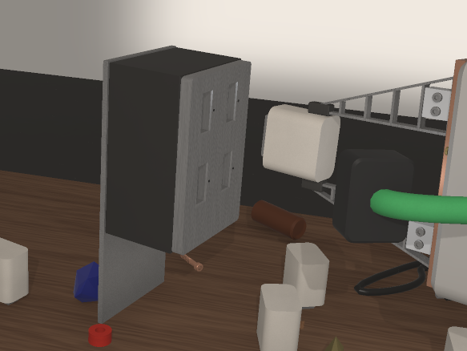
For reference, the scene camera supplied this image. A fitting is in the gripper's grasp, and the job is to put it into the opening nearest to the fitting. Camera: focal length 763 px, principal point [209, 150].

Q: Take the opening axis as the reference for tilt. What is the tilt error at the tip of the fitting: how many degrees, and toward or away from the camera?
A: 5.6° away from the camera
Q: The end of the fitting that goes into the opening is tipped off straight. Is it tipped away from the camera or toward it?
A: away
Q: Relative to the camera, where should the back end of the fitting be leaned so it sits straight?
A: Away from the camera
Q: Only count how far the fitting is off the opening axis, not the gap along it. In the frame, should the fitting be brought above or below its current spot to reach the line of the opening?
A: Above
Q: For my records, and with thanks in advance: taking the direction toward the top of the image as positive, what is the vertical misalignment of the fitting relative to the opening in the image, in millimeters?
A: -5.5 mm
